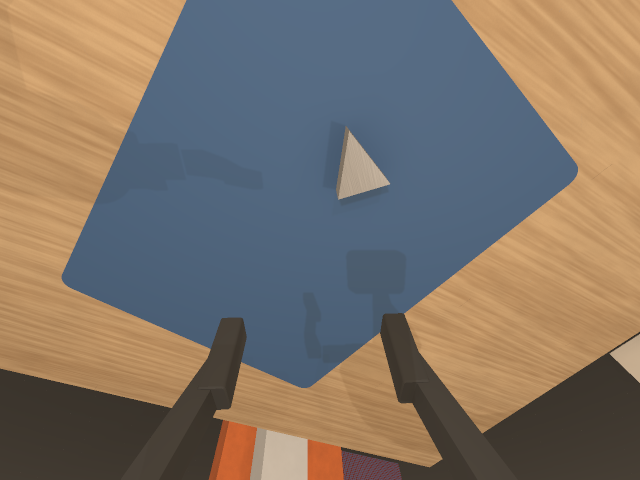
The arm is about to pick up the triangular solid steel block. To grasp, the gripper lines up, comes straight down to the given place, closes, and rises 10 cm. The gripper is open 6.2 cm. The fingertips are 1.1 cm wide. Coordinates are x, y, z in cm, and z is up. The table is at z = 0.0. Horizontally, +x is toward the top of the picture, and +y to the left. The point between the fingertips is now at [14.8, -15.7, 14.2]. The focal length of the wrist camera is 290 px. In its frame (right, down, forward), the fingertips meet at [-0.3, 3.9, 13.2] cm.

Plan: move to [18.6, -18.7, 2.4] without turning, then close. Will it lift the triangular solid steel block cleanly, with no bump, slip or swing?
No.

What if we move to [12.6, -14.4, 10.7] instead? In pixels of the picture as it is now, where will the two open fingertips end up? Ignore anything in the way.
[239, 310] and [343, 307]

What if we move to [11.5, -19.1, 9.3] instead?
[318, 303] and [411, 301]

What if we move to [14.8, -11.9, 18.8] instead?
[94, 446] and [292, 438]

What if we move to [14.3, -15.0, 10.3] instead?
[247, 283] and [354, 280]

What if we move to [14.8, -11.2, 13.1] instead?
[155, 312] and [284, 309]

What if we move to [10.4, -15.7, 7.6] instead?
[270, 299] and [355, 297]

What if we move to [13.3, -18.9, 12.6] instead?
[315, 323] and [430, 319]

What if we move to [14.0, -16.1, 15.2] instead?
[252, 358] and [392, 354]
